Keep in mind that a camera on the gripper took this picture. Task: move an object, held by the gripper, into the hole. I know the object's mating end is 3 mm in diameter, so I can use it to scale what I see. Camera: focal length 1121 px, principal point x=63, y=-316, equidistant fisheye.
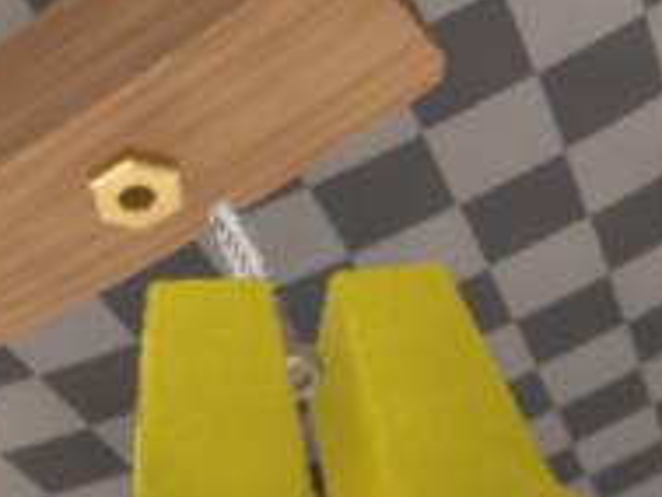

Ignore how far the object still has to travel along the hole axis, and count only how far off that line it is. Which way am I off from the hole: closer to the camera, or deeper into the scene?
Deeper into the scene.

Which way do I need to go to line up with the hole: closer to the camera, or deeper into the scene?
Closer to the camera.

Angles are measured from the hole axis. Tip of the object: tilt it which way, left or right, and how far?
5° to the right

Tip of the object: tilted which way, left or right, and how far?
5° to the left

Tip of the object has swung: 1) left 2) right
1

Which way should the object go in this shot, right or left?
It should go left.

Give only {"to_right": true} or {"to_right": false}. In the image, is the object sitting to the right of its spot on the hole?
{"to_right": true}

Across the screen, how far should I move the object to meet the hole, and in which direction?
8.0 mm to the left

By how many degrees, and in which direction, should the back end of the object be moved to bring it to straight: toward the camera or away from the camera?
13°, away from the camera

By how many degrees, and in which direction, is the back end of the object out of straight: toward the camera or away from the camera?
13°, toward the camera
